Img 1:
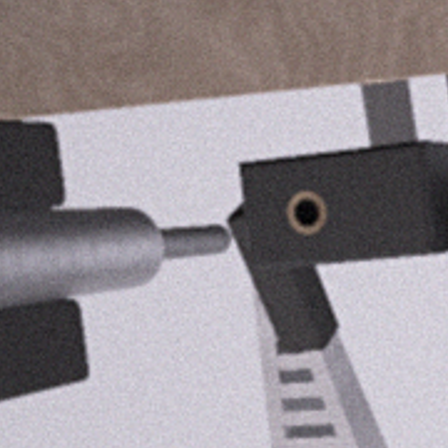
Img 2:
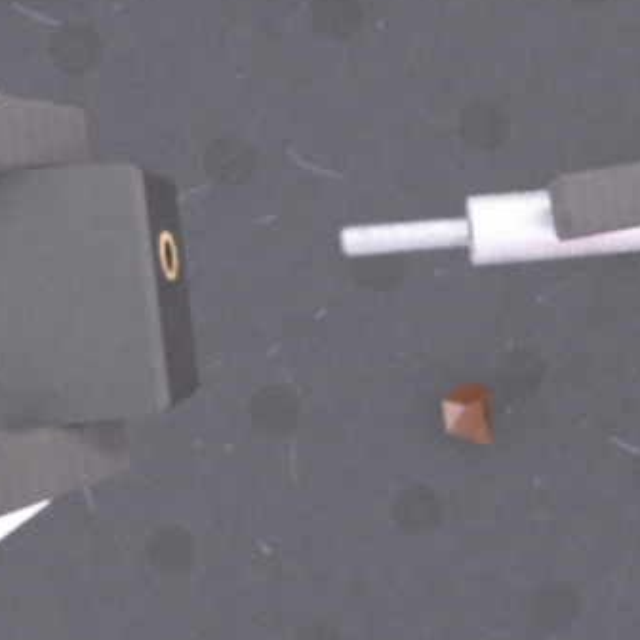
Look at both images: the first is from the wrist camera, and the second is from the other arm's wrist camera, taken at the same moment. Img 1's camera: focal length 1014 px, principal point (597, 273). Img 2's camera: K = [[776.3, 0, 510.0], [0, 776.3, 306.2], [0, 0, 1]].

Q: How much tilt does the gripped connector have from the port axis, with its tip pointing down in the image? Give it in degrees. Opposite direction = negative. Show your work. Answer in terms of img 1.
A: Tip at (220, 238)
30 mm back along its center line: (49, 254)
If it were straight, that would be at (49, 254)
The difference has a component of 0.0 px down in the image
At about 9.61 px/mm, that's 0.0 / 9.61 = 0.0 mm
Its back end leans asin(0.0 / 30) = 0° that way
Answer: 0

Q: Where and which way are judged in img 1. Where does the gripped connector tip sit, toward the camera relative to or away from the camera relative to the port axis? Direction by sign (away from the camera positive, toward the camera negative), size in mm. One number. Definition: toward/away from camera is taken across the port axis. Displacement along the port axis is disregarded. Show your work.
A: Img 1: tip at (220, 238), port at (307, 212)
Img 2: tip at (341, 242), port at (168, 255)
Let g be the gap along the axis, d the offset away from img 1's camera, and s the offset downward in img 1
s ≈ 2.8 mm
In img 1 it looks 11.3 mm out along the axis: 0.5 g + 0.87 d - 0.01 s = 11.3
In img 2 it looks 21.9 mm out along the axis: 0.97 g + 0.02 d - 0.26 s = 21.9
Solving: g = 23.3 mm, d = -0.4 mm
Answer: -0.4

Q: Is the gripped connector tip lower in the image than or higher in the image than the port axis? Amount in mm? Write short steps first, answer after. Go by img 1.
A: Tip at (220, 238), port at (307, 212)
Gap along the axis ≈ 23.5 mm
Pushed straight in, it lands at (311, 230)
Its miss has a component of 18.0 px down in the image
Scale that way ≈ 6.46 px/mm
Offset = 18.0 / 6.46 = 2.8 mm
Answer: Lower, 2.8 mm
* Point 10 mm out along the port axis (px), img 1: (271, 214)
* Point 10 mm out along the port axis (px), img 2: (243, 249)
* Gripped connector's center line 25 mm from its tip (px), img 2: (519, 227)
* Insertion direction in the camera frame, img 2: [-0.98, 0.10, -0.14]
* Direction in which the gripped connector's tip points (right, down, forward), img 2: [-0.98, 0.10, -0.14]
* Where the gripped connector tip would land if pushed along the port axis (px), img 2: (162, 257)
